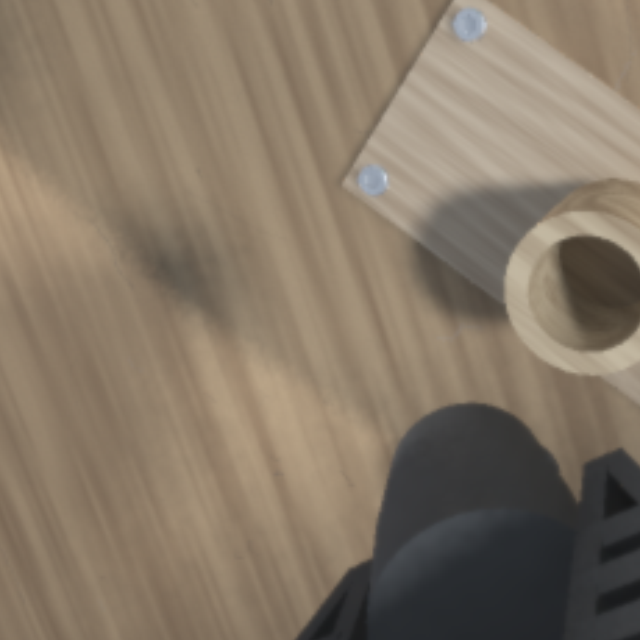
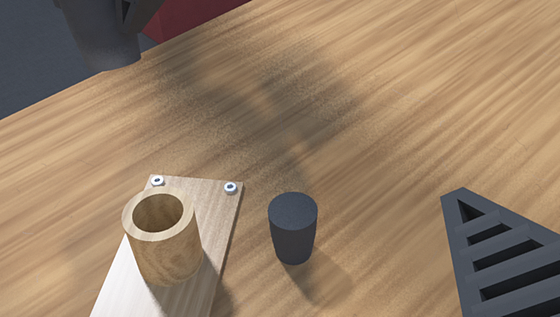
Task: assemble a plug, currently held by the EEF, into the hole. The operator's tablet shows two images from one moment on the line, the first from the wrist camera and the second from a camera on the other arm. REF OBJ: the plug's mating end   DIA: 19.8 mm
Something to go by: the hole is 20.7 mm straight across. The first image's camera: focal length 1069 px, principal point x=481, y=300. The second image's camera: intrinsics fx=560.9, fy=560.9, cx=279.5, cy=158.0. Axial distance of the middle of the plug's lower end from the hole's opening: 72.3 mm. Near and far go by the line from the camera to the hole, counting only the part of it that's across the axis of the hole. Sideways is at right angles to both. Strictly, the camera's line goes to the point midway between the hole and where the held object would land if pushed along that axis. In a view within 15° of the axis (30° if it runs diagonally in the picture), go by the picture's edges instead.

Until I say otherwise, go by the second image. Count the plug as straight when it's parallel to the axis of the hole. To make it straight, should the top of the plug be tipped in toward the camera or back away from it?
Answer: It should be tipped 21 degrees in toward the camera.
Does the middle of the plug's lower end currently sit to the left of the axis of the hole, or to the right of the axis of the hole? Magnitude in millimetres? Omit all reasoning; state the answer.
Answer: 0 mm
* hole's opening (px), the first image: x=586, y=294
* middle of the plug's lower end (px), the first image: x=467, y=474
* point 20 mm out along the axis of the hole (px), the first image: x=563, y=330
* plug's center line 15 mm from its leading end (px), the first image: x=480, y=545
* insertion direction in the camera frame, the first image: [0.27, -0.27, 0.92]
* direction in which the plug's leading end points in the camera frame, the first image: [-0.09, -0.29, 0.95]
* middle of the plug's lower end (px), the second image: x=115, y=63
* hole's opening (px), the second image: x=157, y=212
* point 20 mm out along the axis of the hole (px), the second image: x=148, y=178
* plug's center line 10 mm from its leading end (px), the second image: x=105, y=32
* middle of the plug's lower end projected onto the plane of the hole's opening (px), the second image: x=157, y=212
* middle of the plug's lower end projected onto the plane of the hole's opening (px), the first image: x=587, y=293
